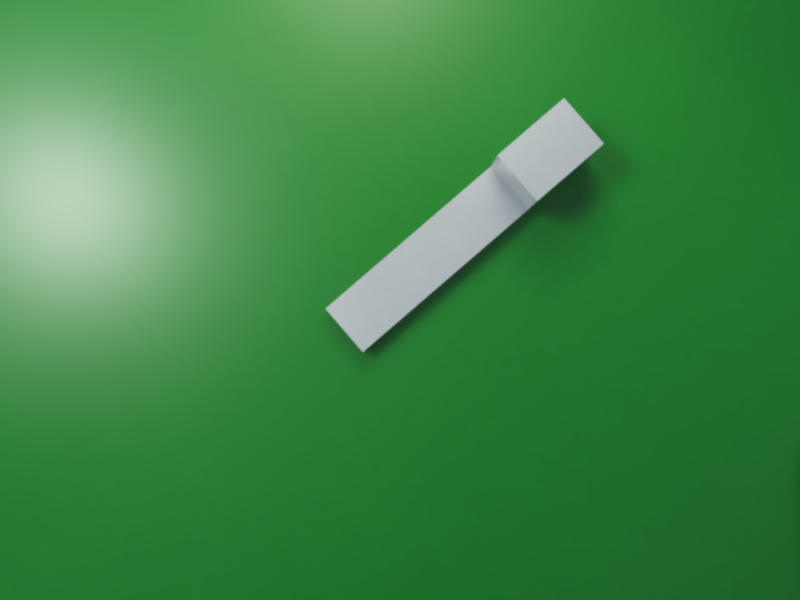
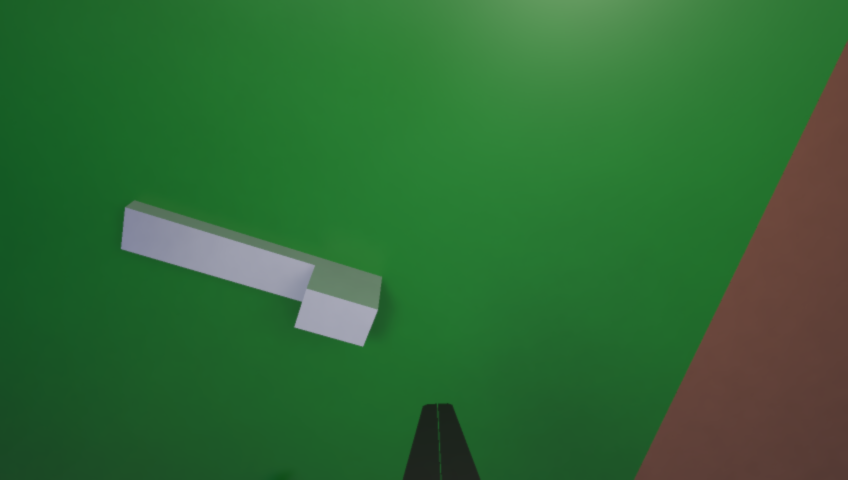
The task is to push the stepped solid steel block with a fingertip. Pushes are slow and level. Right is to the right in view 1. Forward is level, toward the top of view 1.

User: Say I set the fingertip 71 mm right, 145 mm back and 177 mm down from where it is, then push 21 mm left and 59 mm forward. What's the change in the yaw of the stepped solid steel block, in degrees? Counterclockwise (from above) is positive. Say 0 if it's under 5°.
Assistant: 18
